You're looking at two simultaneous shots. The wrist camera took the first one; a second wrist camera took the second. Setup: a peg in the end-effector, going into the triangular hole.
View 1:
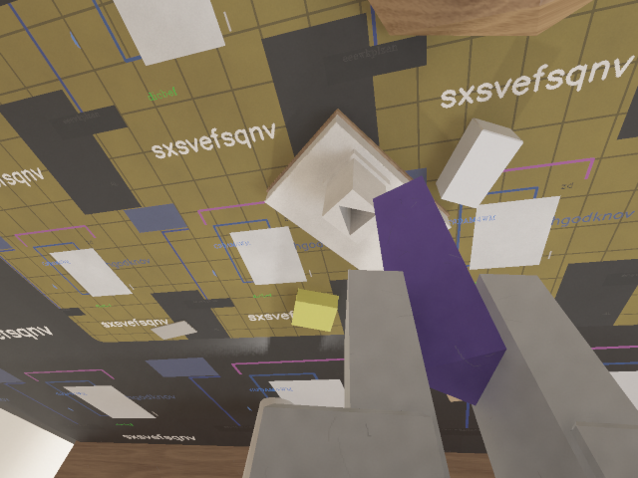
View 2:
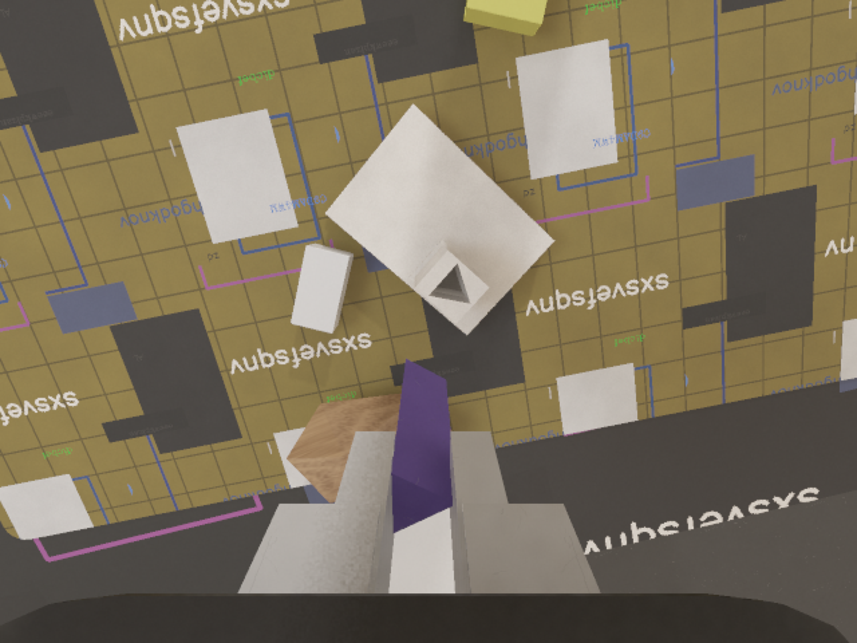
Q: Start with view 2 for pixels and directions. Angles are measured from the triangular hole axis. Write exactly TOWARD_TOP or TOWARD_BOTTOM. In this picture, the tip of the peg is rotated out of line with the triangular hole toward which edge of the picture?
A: TOWARD_TOP
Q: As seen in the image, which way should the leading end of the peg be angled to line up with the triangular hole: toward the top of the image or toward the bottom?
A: bottom
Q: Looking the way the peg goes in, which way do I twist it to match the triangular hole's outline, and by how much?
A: Clockwise, 42°
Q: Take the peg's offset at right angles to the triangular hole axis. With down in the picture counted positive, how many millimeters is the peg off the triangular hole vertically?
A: 32.2 mm
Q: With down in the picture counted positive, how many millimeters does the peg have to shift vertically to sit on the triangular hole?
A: -32.2 mm
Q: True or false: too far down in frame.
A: True
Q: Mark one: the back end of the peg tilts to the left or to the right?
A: left
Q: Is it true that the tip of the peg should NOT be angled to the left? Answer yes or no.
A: no
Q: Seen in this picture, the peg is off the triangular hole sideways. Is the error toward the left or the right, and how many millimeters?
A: Toward the left, 15.6 mm
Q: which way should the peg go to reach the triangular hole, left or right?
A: right
